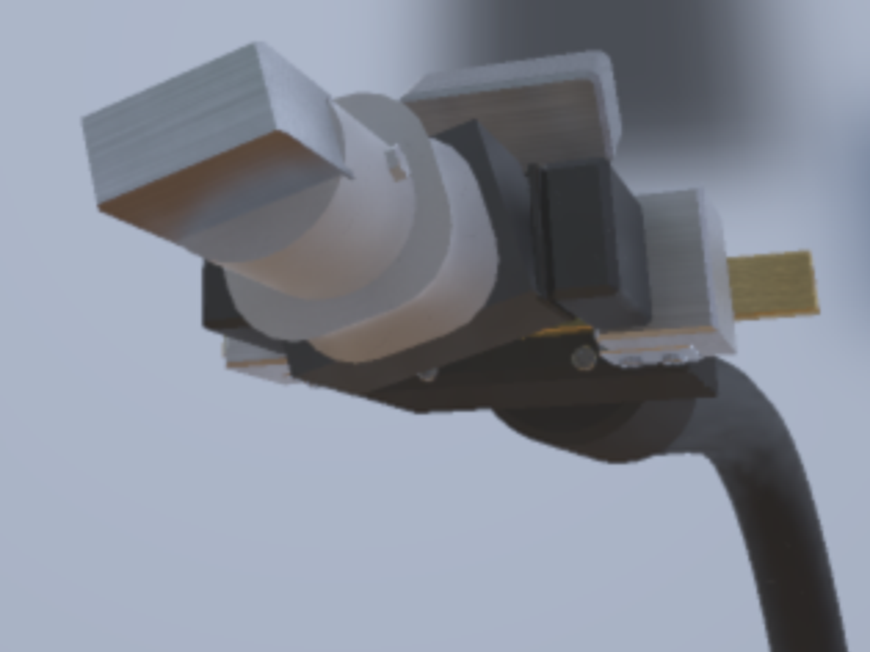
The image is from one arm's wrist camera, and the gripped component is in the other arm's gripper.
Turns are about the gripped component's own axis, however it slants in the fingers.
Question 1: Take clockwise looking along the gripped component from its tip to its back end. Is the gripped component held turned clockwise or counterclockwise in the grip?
counterclockwise
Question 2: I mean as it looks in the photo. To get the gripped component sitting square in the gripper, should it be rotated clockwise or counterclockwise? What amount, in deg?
clockwise, 15 degrees
